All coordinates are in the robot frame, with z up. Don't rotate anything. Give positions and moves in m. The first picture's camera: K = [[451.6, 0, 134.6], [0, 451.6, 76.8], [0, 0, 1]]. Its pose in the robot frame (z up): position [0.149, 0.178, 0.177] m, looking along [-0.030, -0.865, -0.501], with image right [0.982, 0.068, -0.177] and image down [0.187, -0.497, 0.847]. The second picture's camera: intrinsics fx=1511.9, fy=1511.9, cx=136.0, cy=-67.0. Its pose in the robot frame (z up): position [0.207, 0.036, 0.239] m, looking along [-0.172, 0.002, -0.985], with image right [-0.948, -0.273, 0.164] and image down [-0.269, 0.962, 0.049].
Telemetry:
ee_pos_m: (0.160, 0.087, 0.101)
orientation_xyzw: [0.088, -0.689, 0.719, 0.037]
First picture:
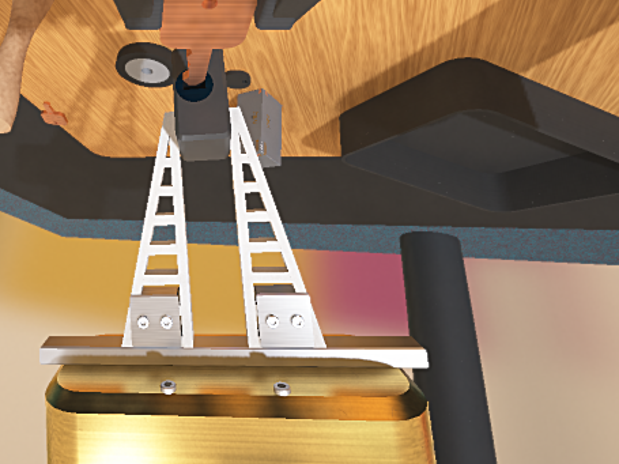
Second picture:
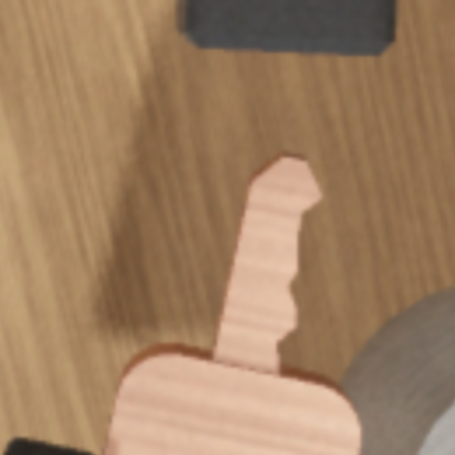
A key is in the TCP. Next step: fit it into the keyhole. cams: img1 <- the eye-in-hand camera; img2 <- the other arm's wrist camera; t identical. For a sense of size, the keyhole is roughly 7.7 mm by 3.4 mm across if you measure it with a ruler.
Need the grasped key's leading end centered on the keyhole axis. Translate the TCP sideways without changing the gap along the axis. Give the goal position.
(0.160, 0.087, 0.097)
